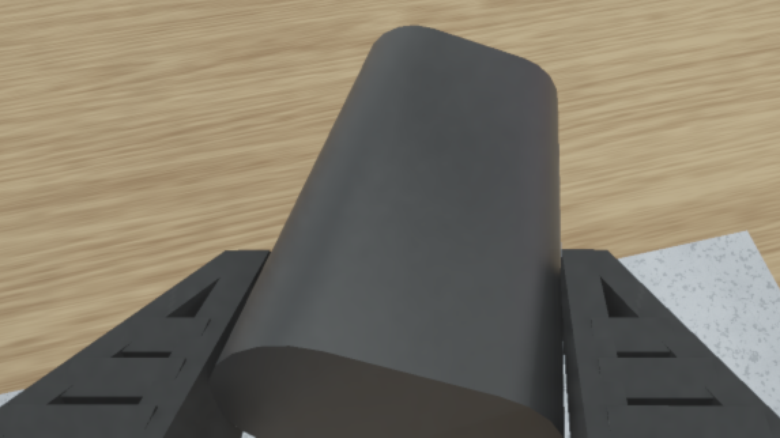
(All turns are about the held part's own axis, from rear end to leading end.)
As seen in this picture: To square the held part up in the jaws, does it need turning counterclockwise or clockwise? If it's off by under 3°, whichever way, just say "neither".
Counterclockwise

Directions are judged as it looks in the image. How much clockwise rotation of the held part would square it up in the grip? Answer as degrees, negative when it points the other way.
-19
